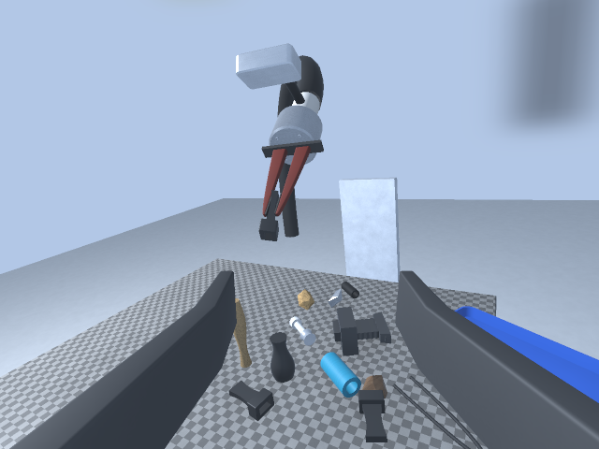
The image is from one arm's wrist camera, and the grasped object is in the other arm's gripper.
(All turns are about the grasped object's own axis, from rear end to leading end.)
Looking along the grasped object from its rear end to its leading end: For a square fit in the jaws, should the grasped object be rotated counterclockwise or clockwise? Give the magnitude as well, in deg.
19 degrees clockwise
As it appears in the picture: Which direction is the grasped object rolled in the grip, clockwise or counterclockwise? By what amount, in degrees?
19 degrees clockwise
